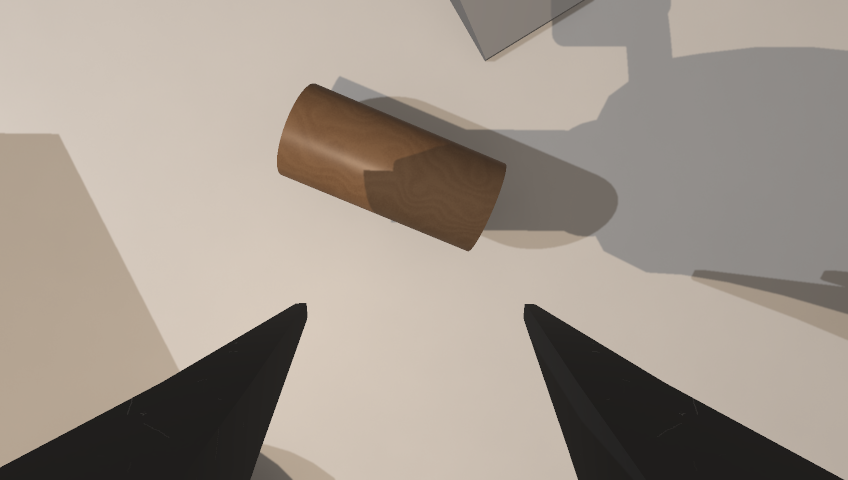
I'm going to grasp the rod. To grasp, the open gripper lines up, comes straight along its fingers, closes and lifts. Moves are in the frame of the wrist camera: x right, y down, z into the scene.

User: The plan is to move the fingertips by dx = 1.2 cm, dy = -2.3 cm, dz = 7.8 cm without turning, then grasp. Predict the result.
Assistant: It slips out as the fingers close.
